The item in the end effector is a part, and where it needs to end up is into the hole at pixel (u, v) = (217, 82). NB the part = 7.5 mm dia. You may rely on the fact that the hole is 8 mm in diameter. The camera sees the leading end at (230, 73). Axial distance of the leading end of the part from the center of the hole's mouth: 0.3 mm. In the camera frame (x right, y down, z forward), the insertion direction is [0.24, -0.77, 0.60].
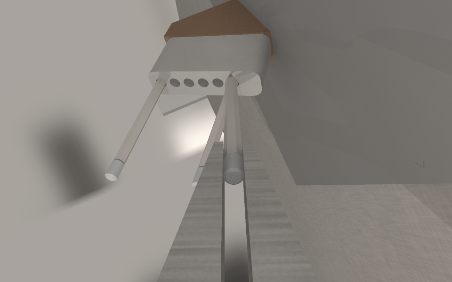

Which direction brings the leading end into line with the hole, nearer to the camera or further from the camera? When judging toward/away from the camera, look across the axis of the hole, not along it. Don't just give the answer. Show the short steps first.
Leading end at (230, 73), hole at (217, 82)
Gap along the axis ≈ 0.3 mm
Pushed straight in, it lands at (230, 73)
Its miss has a component of 13.4 px nearer to the camera
Scale that way ≈ 1.08 px/mm
Offset = 13.4 / 1.08 = 12.4 mm
=> further
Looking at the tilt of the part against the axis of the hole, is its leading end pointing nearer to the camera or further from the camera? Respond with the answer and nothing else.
further
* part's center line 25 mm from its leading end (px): (230, 86)
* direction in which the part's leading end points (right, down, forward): [0.00, -0.49, 0.87]
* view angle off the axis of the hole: 44°
